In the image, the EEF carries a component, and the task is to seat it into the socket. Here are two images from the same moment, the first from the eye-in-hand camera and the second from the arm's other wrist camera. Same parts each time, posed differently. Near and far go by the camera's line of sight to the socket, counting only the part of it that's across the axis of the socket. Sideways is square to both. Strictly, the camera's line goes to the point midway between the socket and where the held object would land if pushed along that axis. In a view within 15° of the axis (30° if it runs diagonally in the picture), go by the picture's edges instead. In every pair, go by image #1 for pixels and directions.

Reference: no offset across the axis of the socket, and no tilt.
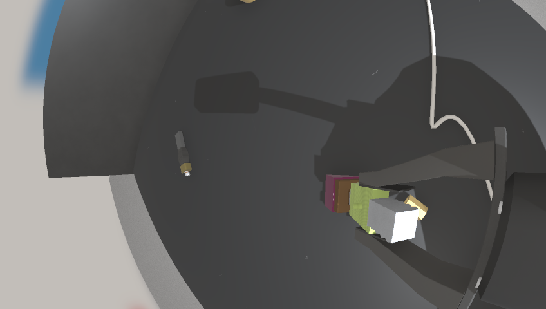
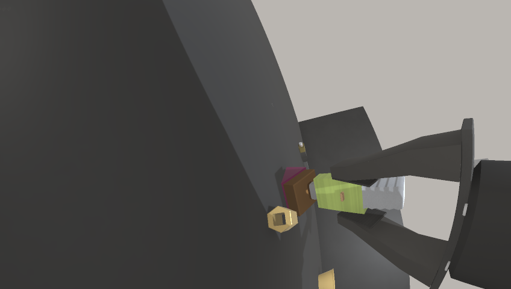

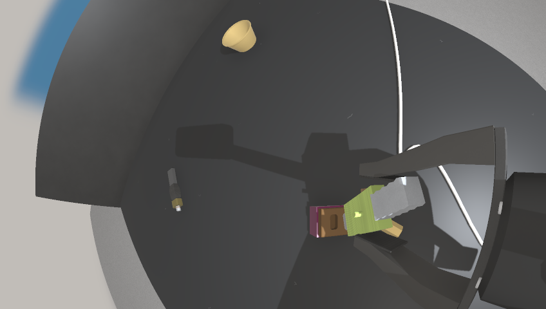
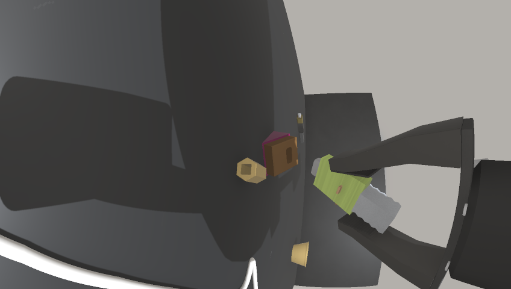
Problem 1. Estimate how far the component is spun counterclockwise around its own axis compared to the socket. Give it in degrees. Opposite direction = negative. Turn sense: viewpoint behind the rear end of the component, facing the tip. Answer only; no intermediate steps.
0.0

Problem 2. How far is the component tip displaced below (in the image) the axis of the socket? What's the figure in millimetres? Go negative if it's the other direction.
-3.3

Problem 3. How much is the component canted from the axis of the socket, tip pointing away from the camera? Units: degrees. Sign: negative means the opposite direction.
-1.2

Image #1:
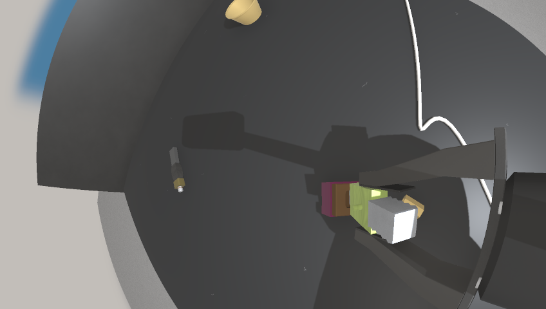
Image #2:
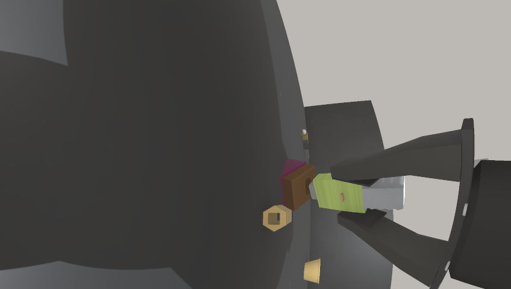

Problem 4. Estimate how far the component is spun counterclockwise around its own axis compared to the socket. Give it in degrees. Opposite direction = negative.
+5.1

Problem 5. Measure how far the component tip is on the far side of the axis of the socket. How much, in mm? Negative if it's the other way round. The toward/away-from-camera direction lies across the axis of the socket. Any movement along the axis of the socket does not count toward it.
+0.7

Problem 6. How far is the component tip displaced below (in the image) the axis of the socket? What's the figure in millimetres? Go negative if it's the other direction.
-2.5

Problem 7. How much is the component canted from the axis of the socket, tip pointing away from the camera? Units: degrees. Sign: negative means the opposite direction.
+1.5

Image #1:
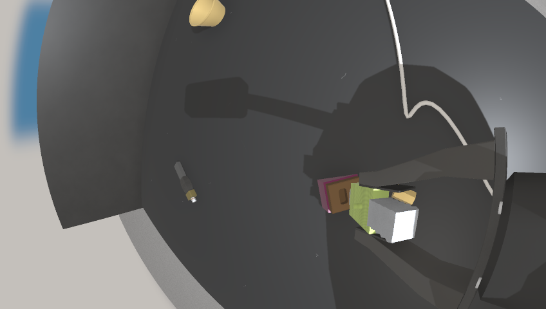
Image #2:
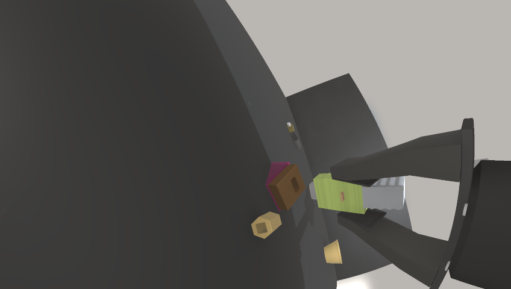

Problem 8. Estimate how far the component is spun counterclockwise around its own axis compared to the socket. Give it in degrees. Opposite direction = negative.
-12.3

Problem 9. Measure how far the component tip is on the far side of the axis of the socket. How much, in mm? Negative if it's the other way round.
+0.1

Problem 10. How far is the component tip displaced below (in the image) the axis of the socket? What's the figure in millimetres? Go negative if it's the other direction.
-4.3

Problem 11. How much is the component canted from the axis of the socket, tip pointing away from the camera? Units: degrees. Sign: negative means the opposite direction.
0.0

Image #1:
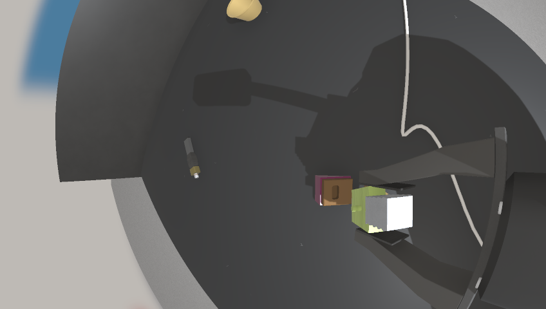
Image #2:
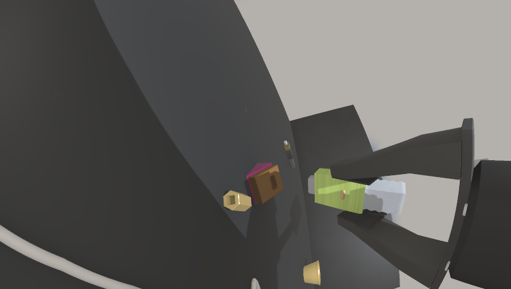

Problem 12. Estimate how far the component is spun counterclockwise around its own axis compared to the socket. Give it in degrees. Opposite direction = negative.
-0.1

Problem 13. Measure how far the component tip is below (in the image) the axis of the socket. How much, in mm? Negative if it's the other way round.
+2.3

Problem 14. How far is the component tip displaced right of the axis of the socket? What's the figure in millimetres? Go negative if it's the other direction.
+4.5

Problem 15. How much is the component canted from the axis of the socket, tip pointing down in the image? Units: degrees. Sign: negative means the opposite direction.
+10.8

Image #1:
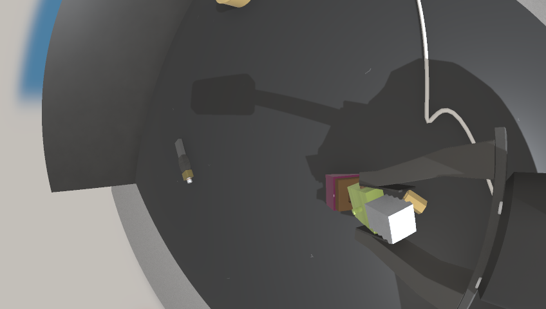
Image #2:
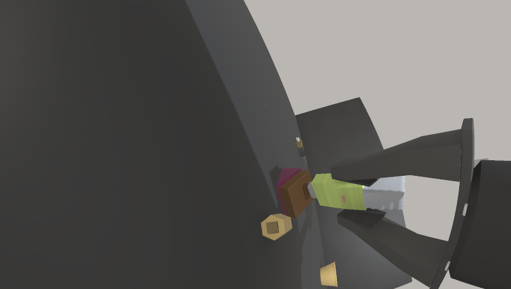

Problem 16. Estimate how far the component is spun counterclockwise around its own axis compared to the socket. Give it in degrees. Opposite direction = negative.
+14.8

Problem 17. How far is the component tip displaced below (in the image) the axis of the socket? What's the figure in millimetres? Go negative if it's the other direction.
+2.2

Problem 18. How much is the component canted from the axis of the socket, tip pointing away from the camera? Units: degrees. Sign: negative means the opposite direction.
+2.9
